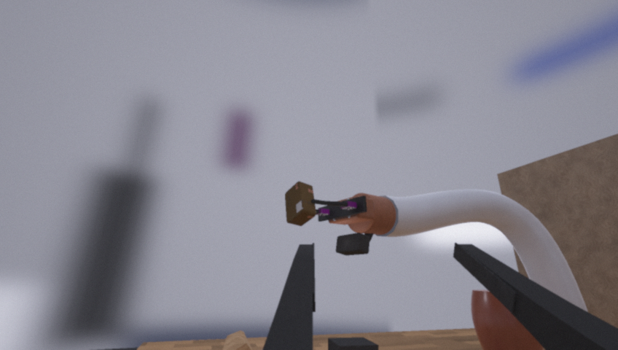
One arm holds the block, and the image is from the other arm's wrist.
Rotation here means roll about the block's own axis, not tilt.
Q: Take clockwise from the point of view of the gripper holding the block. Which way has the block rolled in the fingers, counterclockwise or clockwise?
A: clockwise
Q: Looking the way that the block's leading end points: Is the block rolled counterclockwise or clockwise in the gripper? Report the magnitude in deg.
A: clockwise, 18 degrees
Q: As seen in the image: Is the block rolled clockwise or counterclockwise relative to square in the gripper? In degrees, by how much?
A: counterclockwise, 18 degrees
